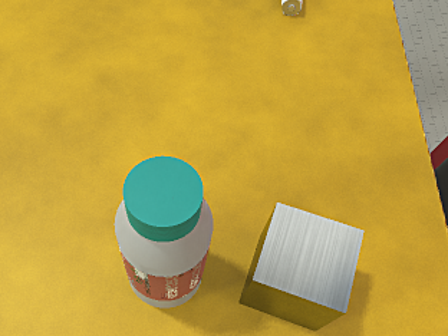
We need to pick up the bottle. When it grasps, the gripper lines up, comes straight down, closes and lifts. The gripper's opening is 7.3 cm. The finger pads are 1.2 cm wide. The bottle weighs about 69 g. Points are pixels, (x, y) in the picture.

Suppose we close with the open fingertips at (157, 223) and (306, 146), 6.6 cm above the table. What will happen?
A finger hits the bottle on the way in.
